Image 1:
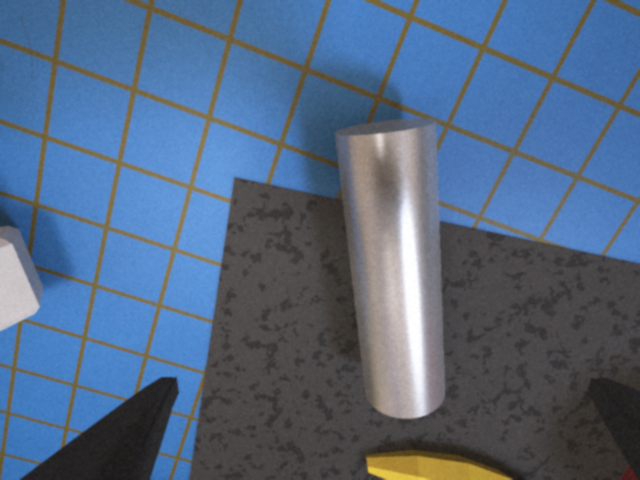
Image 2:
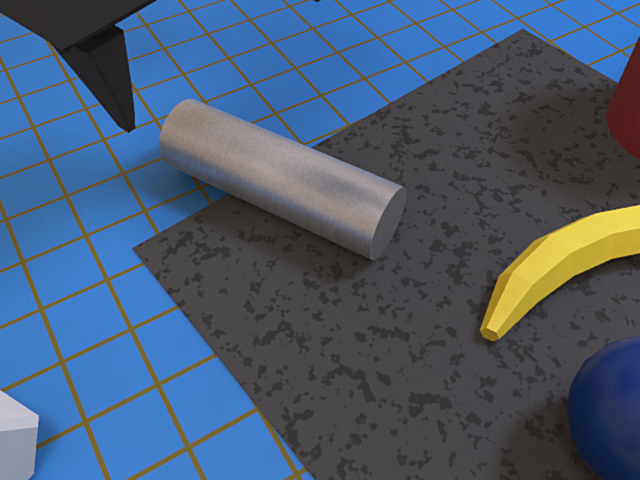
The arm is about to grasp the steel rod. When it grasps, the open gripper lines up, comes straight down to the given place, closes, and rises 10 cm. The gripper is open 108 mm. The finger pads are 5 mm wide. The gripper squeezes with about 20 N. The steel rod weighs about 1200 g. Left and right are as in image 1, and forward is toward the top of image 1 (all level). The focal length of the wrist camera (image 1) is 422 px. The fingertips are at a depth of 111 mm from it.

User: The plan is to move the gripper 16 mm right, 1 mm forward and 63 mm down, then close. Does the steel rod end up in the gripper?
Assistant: No
